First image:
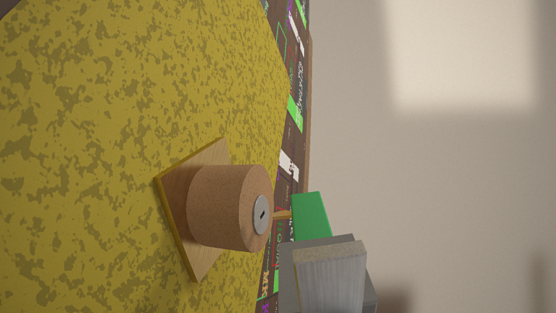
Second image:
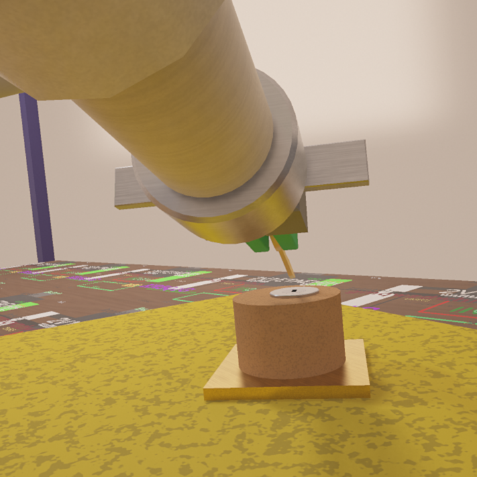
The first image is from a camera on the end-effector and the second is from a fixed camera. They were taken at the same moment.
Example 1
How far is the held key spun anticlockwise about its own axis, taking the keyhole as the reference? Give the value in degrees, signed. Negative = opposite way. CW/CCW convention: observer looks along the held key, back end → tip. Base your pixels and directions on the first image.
0

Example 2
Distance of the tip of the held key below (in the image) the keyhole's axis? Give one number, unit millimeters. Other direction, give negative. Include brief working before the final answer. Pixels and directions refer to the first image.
Tip at [272, 215], keyhole at [262, 214]
Gap along the axis ≈ 8.2 mm
Pushed straight in, it lands at [262, 214]
Its miss has a component of 0.0 px toward the bottom of the picture
Scale that way ≈ 1.33 px/mm
Offset = 0.0 / 1.33 = 0.0 mm
Answer: 0.0

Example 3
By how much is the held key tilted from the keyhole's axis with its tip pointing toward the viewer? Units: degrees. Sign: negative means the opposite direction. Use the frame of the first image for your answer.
-19
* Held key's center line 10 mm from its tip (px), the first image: [283, 214]
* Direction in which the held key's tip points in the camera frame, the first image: [-0.80, 0.21, 0.57]
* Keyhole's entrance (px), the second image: [294, 290]
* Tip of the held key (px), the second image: [293, 277]
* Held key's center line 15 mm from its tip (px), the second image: [283, 255]
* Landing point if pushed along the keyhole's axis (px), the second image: [294, 290]
